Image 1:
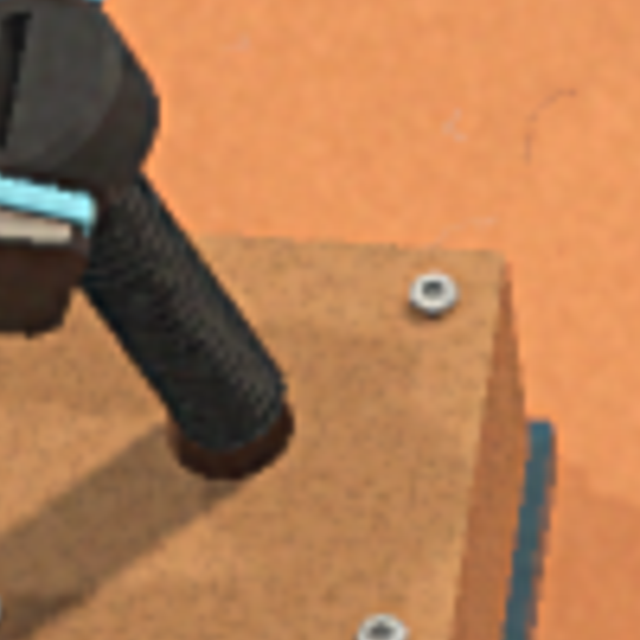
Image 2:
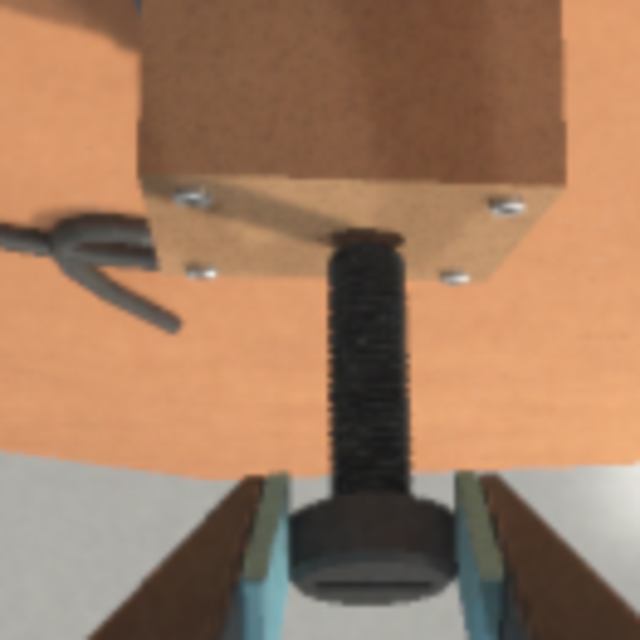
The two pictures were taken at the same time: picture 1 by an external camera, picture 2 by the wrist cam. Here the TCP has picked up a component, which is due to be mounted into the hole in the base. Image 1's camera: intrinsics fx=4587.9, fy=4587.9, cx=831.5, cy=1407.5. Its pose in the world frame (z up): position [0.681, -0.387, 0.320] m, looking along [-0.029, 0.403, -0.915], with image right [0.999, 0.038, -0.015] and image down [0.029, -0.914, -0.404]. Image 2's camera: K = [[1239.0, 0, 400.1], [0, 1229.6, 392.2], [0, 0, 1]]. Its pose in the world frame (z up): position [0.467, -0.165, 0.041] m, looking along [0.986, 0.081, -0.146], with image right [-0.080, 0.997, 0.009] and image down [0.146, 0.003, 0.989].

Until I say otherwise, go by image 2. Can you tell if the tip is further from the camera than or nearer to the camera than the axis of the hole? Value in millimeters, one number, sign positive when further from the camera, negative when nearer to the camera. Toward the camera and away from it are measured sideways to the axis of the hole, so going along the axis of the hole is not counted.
0.8

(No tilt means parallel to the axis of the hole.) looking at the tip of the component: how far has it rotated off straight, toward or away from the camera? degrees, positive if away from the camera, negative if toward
+17°

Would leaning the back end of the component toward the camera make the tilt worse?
Yes
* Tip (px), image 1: [235, 405]
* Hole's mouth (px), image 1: [229, 426]
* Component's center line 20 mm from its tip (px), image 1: [131, 259]
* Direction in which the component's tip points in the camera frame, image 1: [0.30, 0.39, 0.87]
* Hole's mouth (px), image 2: [362, 240]
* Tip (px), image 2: [366, 260]
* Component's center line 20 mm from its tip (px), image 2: [369, 404]
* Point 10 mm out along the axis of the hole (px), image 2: [362, 318]
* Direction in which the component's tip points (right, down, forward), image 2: [-0.03, -0.90, 0.43]
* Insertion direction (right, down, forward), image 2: [-0.01, -0.99, 0.15]
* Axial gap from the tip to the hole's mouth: 2.3 mm
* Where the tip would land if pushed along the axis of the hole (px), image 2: [366, 242]
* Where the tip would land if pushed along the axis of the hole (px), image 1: [239, 422]

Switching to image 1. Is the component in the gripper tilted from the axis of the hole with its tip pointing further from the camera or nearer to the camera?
Nearer

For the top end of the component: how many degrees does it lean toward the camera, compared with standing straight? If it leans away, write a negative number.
-5°
